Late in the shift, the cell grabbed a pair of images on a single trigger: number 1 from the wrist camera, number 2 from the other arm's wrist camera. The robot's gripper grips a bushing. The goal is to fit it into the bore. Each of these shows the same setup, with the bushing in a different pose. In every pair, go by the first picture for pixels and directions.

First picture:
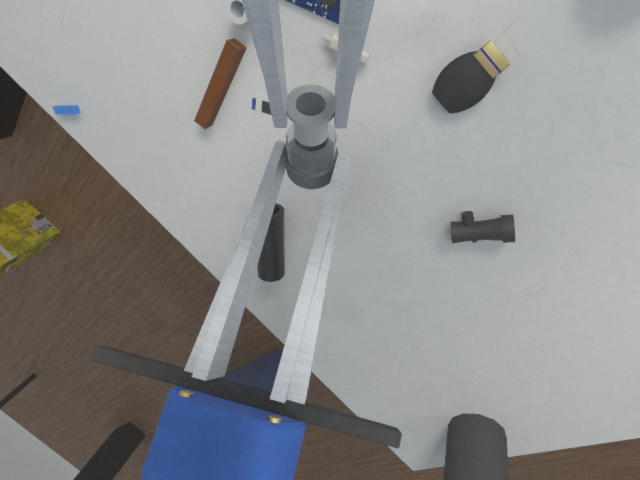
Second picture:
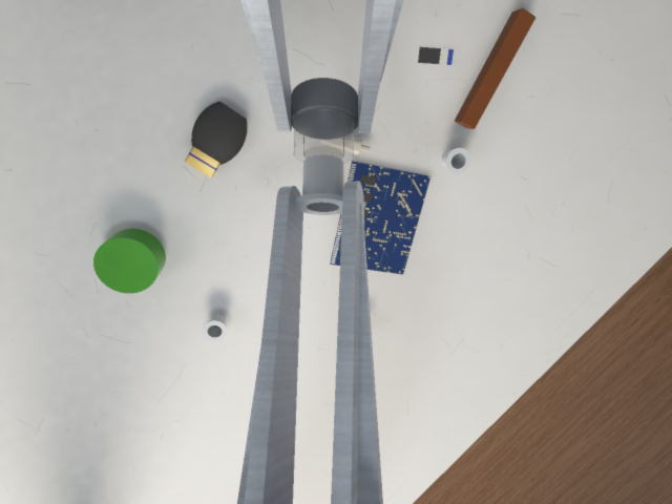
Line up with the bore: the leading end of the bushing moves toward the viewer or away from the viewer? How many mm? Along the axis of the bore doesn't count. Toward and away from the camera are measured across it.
0.0 mm

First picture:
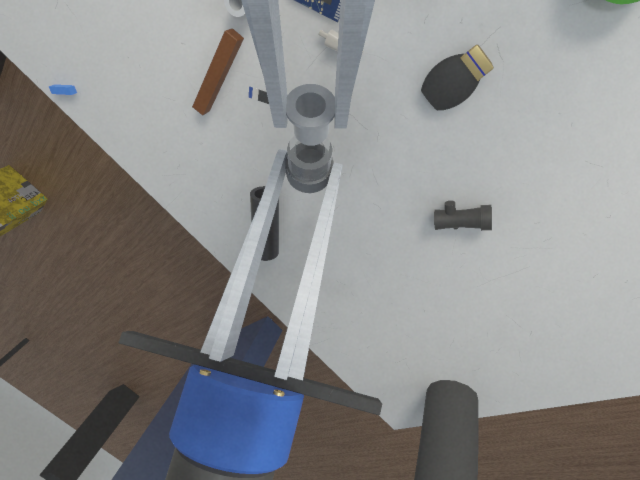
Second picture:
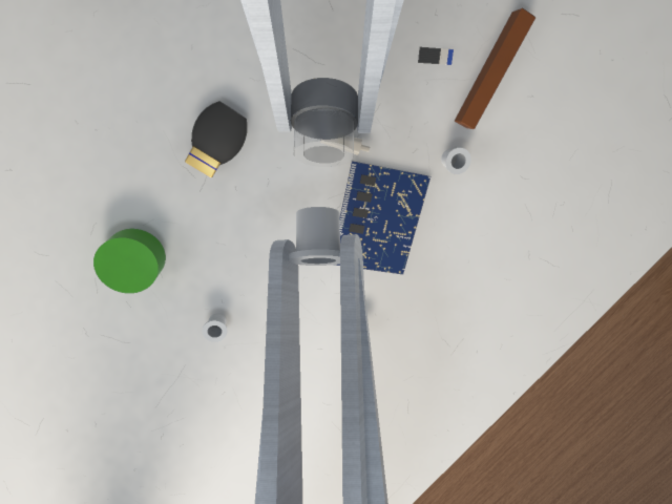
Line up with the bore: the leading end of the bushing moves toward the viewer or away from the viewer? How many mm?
Away, 5.4 mm

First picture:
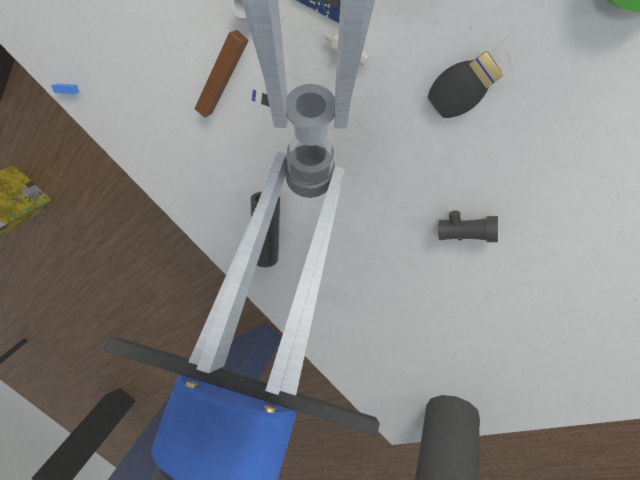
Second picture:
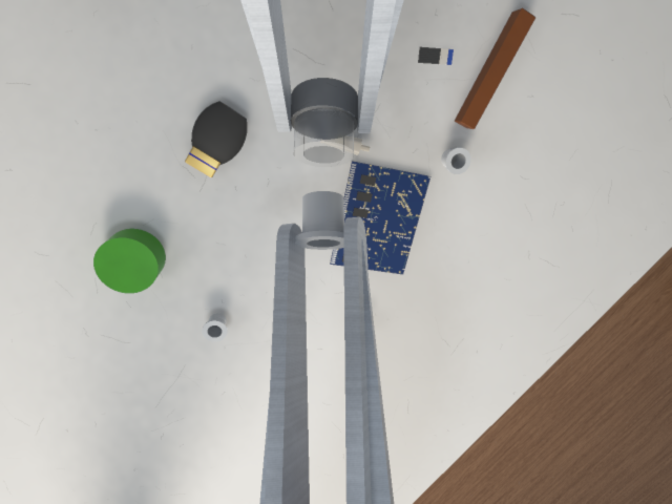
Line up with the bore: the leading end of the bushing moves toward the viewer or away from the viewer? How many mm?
0.0 mm

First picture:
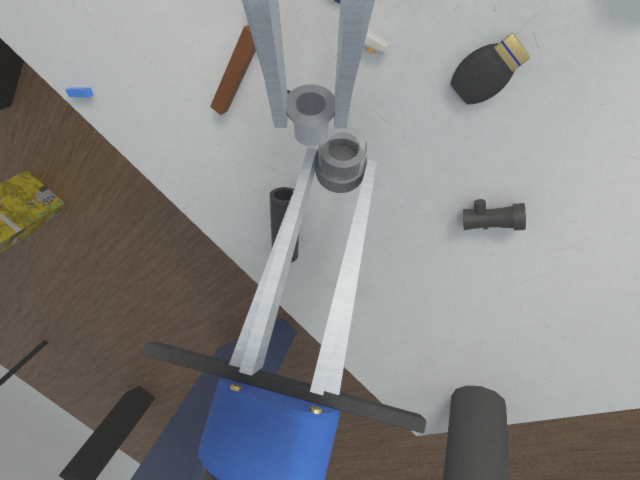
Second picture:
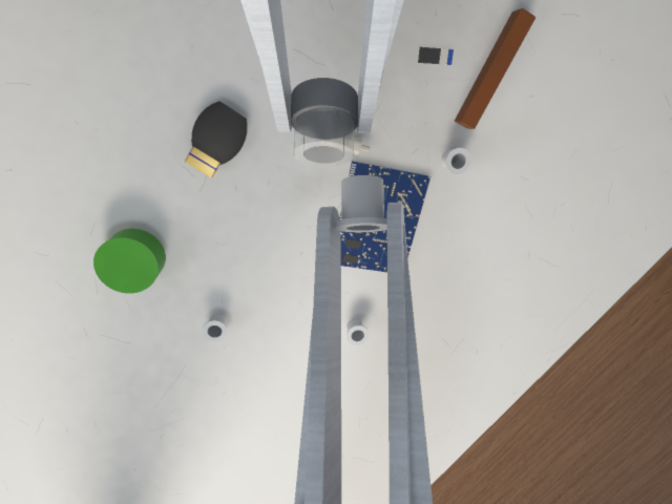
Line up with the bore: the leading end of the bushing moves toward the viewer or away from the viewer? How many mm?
Away, 1.2 mm

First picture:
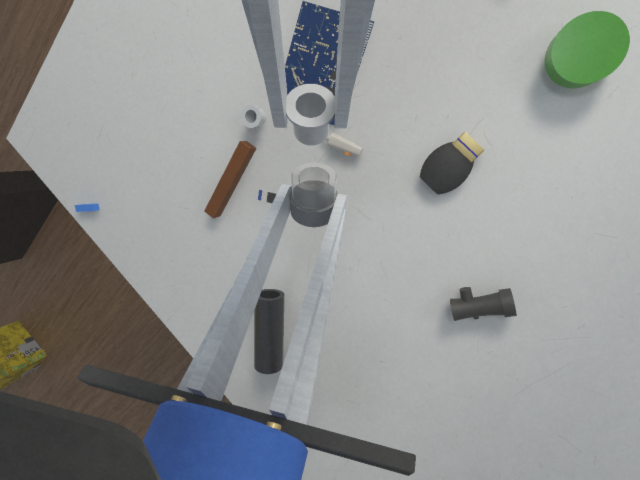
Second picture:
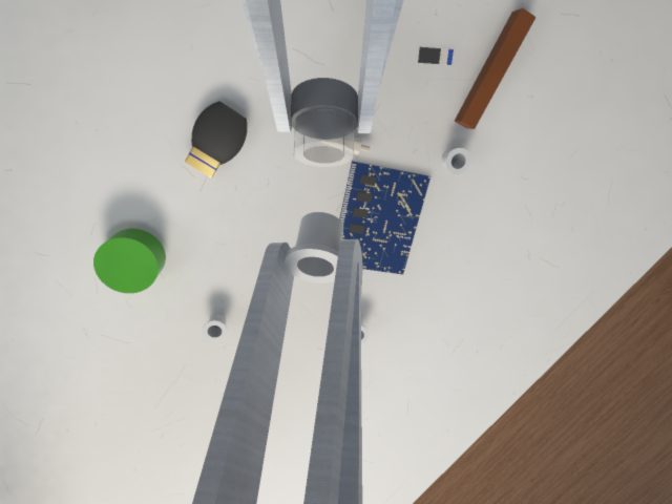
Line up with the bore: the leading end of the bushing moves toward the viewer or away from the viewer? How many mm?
Away, 5.2 mm
